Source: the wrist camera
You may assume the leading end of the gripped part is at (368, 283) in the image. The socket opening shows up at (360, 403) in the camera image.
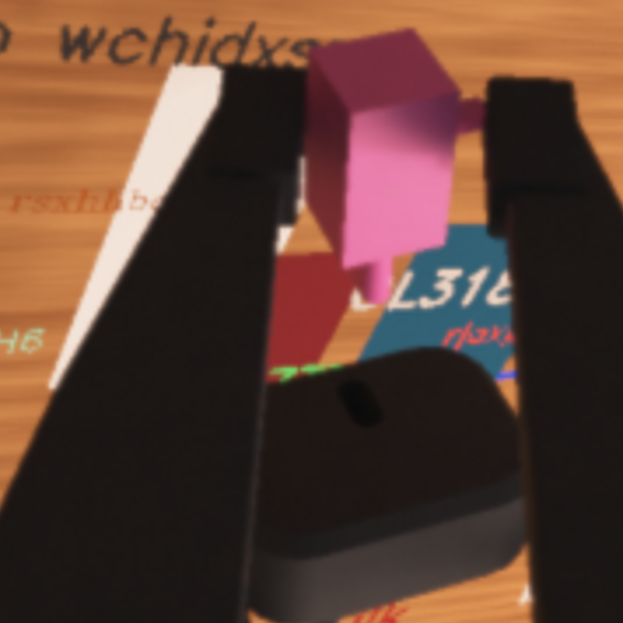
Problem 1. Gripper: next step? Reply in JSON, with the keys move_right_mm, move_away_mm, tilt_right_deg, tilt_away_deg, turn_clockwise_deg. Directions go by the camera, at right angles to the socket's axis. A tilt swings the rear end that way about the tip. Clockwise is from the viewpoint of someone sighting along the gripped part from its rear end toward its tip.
{"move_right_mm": 0.2, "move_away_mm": 0.2, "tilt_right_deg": 0, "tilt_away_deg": 0, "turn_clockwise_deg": 0}
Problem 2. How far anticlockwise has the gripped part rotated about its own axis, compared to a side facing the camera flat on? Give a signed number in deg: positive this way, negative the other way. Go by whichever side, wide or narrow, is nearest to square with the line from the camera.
25
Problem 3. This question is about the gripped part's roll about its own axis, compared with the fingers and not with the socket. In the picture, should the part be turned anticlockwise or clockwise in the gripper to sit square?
clockwise
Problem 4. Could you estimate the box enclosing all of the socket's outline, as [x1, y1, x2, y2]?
[337, 380, 383, 427]
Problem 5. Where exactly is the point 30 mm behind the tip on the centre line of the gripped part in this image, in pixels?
(382, 83)
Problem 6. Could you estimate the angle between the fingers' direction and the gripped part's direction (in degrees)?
90°
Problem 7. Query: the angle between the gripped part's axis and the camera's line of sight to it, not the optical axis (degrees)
47°
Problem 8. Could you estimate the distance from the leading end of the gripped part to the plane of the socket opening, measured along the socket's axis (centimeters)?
2.1 cm
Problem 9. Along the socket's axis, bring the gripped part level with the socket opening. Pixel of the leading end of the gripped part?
(359, 404)
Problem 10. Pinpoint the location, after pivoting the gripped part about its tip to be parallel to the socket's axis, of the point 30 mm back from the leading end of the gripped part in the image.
(382, 82)
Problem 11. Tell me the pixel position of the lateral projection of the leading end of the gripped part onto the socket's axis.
(369, 282)
